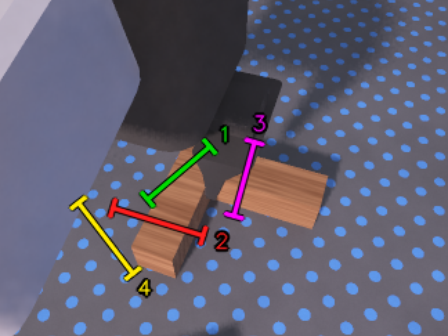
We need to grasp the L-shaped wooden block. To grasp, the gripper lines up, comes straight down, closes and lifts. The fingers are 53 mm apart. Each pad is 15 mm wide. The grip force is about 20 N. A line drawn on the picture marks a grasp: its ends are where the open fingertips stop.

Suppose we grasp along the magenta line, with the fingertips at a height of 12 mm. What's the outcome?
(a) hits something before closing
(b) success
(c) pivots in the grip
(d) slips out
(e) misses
b
